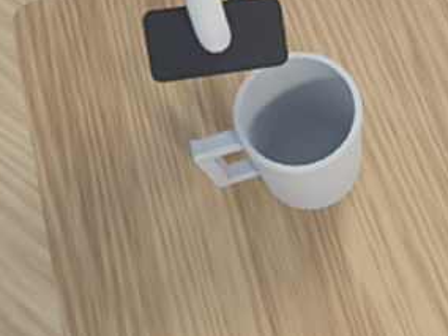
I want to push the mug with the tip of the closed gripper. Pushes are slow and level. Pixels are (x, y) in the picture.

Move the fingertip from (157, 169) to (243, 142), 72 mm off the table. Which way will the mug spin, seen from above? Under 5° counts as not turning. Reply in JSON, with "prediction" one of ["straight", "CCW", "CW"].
{"prediction": "straight"}
